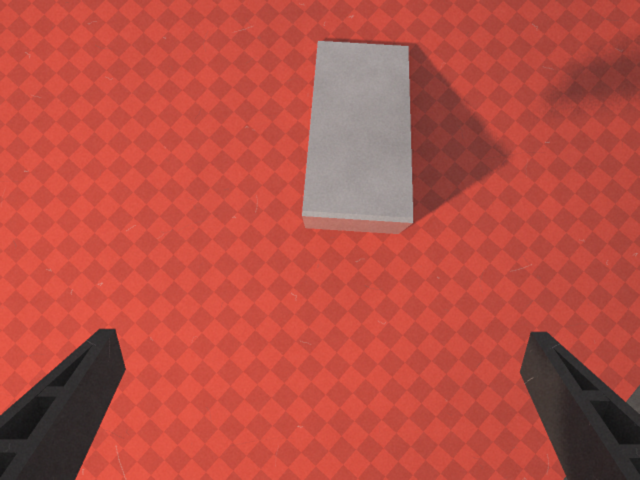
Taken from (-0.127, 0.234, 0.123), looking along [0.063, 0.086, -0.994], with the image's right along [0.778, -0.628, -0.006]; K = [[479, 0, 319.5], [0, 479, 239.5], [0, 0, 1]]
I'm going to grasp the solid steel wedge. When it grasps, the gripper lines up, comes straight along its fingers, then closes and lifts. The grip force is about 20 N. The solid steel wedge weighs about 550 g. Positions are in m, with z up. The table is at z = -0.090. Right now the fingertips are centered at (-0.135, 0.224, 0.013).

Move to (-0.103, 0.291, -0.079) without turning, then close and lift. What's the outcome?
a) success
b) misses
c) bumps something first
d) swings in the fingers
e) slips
c

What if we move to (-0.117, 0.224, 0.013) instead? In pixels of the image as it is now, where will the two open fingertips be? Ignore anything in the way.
(185, 298) and (585, 300)

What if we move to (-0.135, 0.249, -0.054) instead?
(157, 274) and (404, 276)

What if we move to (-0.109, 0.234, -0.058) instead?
(240, 260) and (482, 262)

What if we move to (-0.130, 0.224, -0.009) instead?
(170, 327) and (505, 329)

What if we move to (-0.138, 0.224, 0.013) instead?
(111, 357) and (515, 360)
